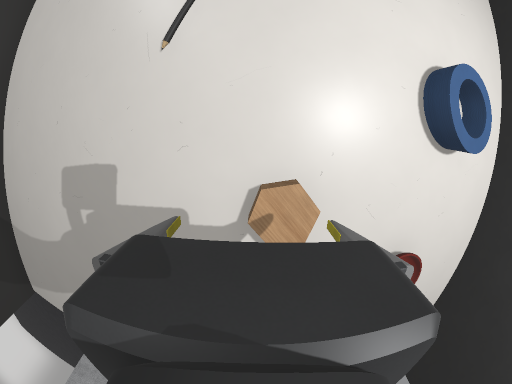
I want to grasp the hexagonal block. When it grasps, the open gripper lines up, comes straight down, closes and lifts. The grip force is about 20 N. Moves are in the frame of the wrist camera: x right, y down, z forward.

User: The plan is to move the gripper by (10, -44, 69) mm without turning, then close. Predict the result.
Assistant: The fingers miss it, and close on air.

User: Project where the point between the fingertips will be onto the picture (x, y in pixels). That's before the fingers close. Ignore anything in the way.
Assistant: (264, 168)
